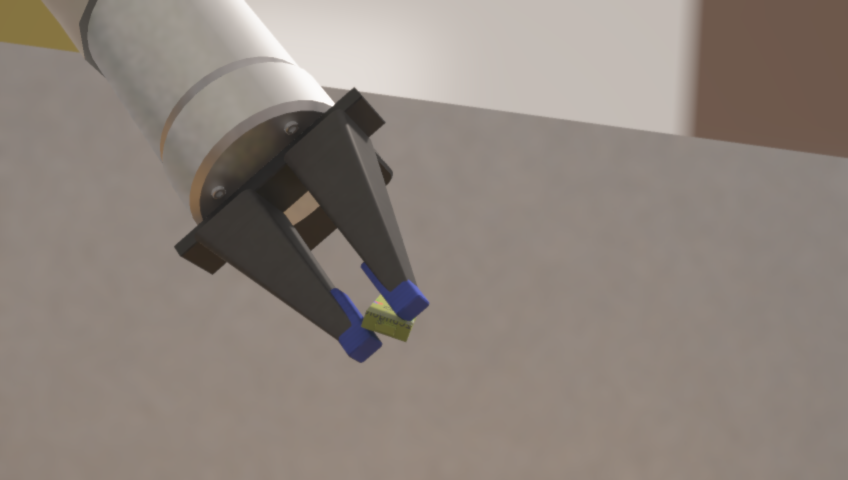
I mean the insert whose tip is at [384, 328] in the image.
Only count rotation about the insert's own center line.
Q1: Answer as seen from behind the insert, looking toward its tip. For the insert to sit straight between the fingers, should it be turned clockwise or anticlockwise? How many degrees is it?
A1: Anticlockwise, 30 degrees
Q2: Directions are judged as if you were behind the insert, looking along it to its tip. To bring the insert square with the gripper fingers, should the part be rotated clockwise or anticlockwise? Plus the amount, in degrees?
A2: Anticlockwise, 30 degrees
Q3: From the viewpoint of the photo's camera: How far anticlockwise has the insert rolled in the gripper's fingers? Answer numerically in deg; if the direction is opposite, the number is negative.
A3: 30
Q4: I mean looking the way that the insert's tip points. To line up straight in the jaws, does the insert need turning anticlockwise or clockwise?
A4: Anticlockwise
